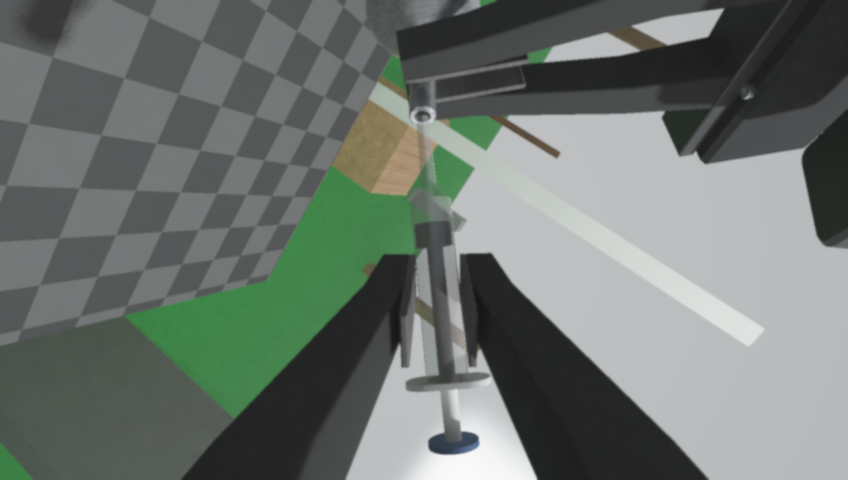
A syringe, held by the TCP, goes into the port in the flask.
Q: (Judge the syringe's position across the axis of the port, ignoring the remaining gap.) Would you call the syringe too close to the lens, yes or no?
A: Yes

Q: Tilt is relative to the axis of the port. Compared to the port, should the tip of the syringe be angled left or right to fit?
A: Right.

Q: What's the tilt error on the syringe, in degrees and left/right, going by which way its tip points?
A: 5° left

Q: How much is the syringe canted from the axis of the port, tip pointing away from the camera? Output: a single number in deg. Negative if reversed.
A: -18

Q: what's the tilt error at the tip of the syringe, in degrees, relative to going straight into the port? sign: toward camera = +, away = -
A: +18°
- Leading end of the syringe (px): (422, 117)
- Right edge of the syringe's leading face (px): (428, 117)
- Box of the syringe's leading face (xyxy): [416, 115, 428, 119]
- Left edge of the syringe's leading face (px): (416, 118)
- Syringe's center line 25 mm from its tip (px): (430, 207)
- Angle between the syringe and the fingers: 67°
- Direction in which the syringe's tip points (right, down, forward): [-0.09, -0.99, 0.11]
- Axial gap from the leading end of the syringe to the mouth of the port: 1.5 mm
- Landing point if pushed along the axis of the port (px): (422, 113)
